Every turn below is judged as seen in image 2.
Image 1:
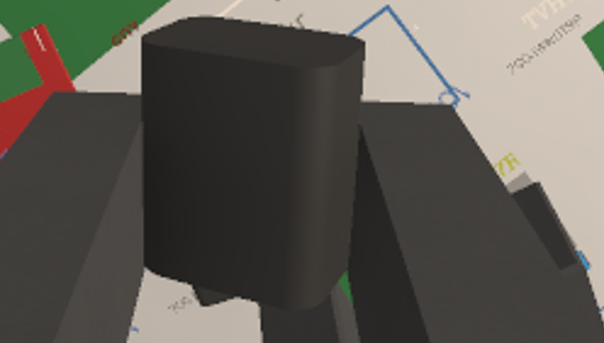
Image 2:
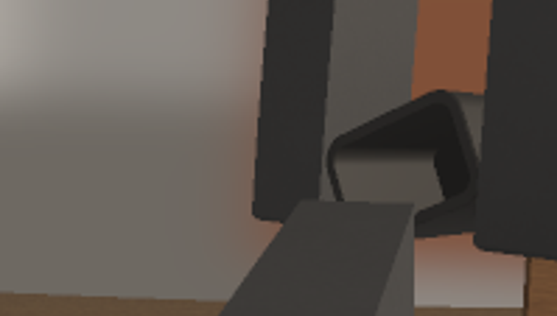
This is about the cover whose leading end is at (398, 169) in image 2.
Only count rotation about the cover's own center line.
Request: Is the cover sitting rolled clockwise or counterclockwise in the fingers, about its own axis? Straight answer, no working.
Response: counterclockwise
